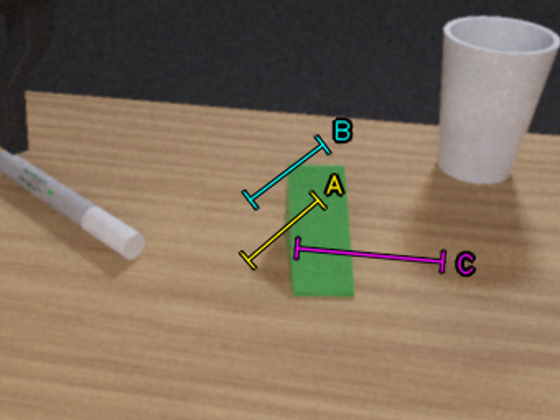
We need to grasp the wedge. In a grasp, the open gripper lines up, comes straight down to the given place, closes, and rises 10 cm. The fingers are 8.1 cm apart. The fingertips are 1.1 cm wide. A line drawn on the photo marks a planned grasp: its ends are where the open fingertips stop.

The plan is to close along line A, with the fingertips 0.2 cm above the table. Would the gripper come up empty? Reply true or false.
true
